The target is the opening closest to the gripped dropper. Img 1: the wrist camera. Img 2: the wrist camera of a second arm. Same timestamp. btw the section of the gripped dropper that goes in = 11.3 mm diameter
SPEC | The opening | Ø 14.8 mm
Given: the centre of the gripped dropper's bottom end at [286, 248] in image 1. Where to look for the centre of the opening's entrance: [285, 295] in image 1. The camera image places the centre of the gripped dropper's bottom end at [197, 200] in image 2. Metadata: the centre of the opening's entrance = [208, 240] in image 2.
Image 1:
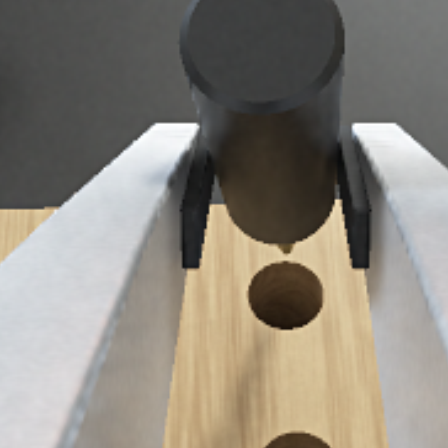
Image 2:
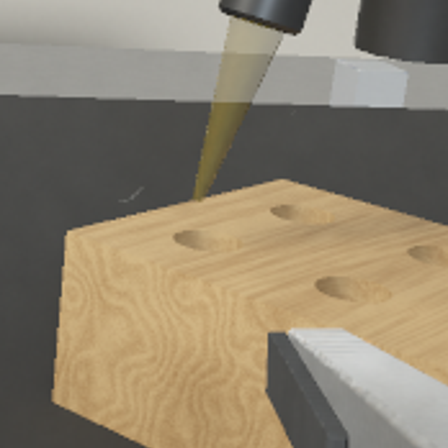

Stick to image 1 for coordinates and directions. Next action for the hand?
Tilt the gripped dropper's back end 2 degrees to the right and 15 degrees further from the camera, pivoting on its tip. Move the gripped dropper 5.1 mm nearer to the camera. Then push it straight in.
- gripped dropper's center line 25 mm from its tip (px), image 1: [282, 213]
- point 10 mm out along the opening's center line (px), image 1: [287, 271]
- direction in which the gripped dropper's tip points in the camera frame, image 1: [0.04, 0.37, 0.93]
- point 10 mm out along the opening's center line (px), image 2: [213, 195]
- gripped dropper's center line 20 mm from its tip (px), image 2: [229, 107]
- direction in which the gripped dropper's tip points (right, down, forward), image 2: [-0.30, 0.93, 0.21]
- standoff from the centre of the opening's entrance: 9.5 mm
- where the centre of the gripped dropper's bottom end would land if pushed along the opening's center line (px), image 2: [192, 244]
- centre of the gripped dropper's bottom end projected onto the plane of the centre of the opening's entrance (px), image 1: [284, 271]
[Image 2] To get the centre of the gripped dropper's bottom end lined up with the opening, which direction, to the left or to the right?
right
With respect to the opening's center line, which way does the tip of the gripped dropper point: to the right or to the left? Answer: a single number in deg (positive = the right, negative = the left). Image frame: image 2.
-12
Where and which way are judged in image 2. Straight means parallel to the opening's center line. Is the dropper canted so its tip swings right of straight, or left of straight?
Left
